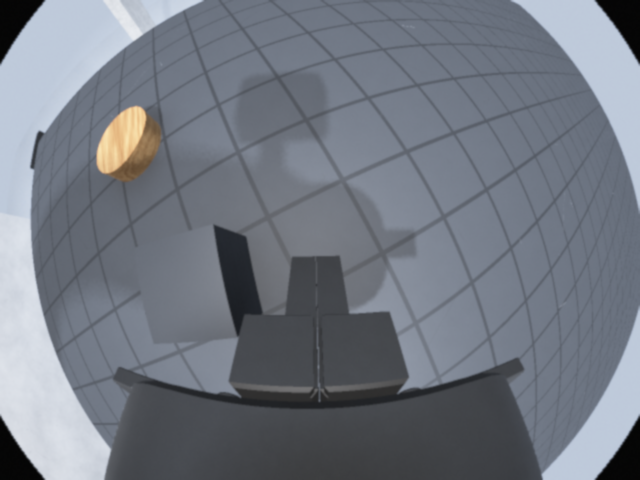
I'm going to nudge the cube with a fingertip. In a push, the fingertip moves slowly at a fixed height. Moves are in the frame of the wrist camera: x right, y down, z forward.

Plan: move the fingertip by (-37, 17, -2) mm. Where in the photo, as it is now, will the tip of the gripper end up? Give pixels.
(235, 310)

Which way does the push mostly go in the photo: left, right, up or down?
left

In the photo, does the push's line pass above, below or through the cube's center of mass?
Below it

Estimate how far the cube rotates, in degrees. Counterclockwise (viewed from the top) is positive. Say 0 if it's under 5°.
-29

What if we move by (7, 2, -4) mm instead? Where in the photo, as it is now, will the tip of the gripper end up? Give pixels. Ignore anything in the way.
(332, 280)

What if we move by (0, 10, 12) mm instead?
(316, 292)

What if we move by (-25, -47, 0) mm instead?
(260, 168)

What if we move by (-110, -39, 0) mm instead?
(126, 197)
